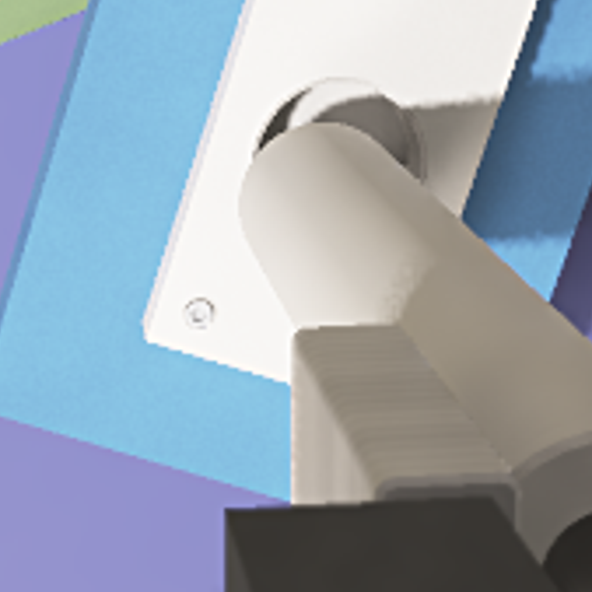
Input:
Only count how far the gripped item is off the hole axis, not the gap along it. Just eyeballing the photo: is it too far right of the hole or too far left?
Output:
It's too far left.
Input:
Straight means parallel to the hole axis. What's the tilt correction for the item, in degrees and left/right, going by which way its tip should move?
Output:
2° right
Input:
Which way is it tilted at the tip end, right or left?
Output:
left
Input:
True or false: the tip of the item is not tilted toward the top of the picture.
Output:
False
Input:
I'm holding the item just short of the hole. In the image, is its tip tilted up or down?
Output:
Up
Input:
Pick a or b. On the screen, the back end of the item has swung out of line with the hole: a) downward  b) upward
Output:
a
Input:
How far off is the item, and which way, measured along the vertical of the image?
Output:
4.3 mm toward the bottom
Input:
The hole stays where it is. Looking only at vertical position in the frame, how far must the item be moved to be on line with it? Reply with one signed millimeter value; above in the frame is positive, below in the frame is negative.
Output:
+4.3 mm
